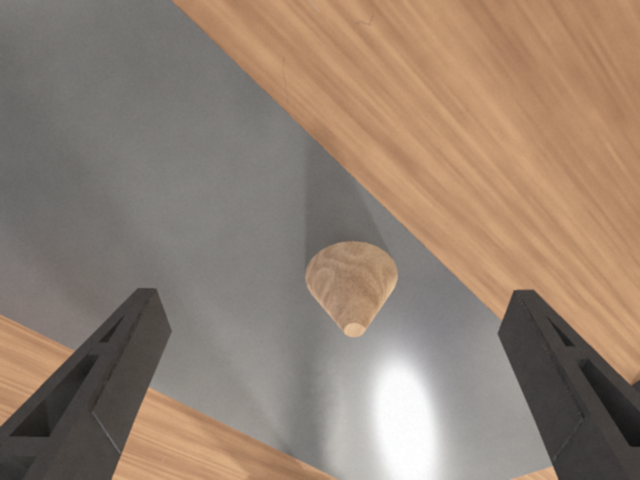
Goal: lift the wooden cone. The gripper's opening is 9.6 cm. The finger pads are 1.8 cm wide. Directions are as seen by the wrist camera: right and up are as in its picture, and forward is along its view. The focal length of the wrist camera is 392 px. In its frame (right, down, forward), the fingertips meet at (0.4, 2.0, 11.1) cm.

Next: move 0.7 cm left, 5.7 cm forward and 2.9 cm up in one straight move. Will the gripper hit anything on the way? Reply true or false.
false
